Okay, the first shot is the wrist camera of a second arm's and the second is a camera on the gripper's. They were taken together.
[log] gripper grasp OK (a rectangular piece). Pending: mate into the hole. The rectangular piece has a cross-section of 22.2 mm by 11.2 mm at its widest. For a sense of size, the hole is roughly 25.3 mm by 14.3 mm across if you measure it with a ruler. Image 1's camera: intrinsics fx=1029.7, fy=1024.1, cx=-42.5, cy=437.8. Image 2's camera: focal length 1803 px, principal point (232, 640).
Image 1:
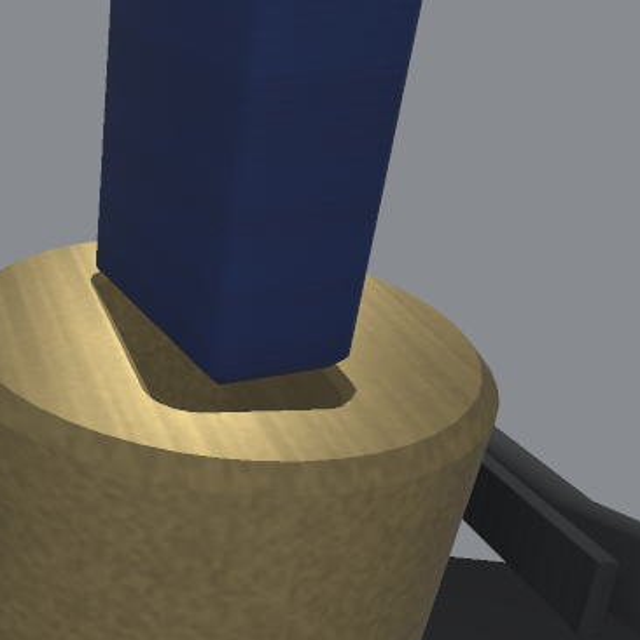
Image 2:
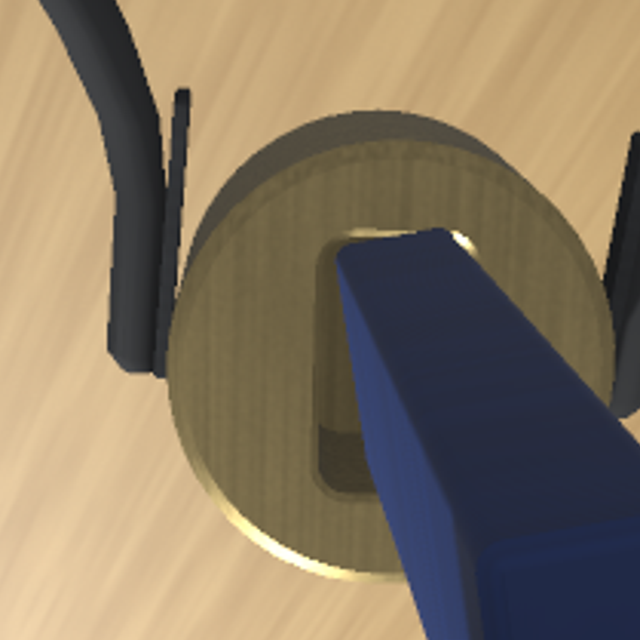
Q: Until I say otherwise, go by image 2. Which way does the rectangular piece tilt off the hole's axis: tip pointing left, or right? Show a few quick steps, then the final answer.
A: Tip at (408, 349)
50 mm back along its center line: (487, 499)
If it were straight, that would be at (461, 500)
The difference has a component of 25.5 px right
At about 14.32 px/mm, that's 25.5 / 14.32 = 1.8 mm
Its back end leans asin(1.8 / 50) = 2° that way, so its tip points left
=> Left
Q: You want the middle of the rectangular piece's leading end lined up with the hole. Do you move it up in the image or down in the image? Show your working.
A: Tip at (408, 349), hole at (394, 370)
Gap along the axis ≈ 2.1 mm
Pushed straight in, it lands at (406, 345)
Its miss has a component of 25.3 px up in the image
Scale that way ≈ 10.23 px/mm
Offset = 25.3 / 10.23 = 2.5 mm
=> Down
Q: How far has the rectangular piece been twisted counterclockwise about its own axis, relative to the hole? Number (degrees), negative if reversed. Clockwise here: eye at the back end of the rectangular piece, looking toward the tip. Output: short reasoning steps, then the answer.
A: Across its tip, its midline runs from (362, 358) to (453, 341)
Matched to the hole, that would run from (362, 349) to (454, 350)
So it's rolled about 11° counterclockwise
=> 11
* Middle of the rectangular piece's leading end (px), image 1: (209, 318)
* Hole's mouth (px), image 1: (209, 328)
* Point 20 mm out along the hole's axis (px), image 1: (250, 75)
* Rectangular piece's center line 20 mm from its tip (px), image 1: (241, 52)
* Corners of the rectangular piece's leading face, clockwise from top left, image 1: (108, 277), (202, 265), (330, 367), (218, 385)
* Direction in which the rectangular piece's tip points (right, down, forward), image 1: [0.02, 0.85, 0.53]
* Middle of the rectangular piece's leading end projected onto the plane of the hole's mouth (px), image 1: (205, 342)
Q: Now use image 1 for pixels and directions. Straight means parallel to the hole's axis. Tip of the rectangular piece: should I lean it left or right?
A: Left.
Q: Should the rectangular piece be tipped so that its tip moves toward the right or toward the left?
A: Its tip should move toward the left.
